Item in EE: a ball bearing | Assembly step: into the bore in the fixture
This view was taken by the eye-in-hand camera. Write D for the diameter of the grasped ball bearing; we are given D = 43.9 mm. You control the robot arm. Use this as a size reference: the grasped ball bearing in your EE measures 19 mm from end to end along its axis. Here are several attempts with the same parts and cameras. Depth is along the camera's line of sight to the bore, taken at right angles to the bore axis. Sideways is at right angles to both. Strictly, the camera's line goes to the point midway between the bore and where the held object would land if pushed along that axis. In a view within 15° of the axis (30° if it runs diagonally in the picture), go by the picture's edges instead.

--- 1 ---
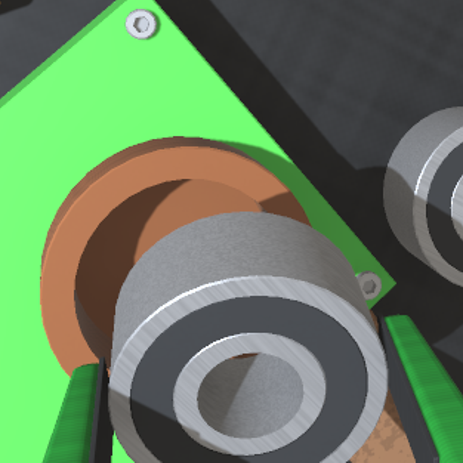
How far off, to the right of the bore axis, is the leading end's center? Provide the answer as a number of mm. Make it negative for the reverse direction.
6.1

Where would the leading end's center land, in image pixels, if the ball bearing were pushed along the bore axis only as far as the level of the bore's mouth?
(214, 275)

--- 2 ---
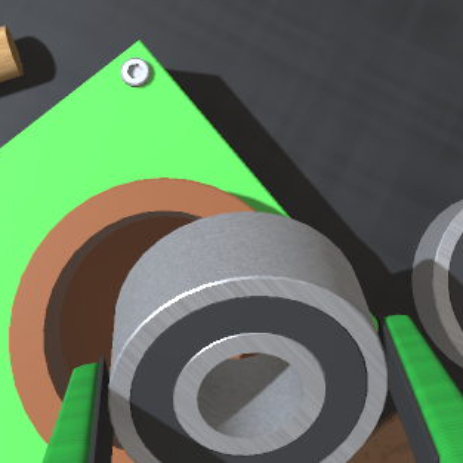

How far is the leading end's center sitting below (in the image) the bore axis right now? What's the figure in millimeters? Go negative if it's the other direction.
-2.3

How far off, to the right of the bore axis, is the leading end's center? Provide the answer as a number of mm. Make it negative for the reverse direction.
14.3

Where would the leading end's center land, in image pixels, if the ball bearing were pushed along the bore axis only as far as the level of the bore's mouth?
(236, 315)

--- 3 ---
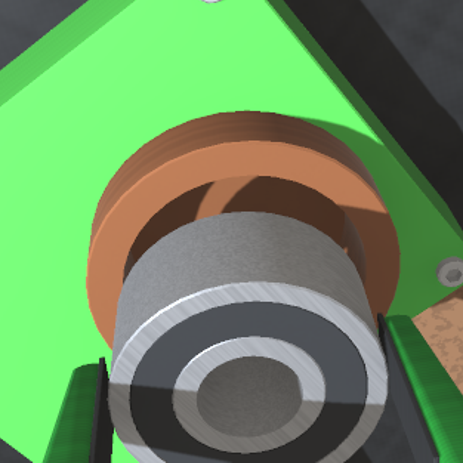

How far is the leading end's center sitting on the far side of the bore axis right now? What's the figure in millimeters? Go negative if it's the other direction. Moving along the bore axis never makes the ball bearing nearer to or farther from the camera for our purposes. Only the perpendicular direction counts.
2.7

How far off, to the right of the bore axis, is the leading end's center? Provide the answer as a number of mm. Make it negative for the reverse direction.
-1.7

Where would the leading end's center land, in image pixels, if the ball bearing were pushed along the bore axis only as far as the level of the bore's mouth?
(239, 295)
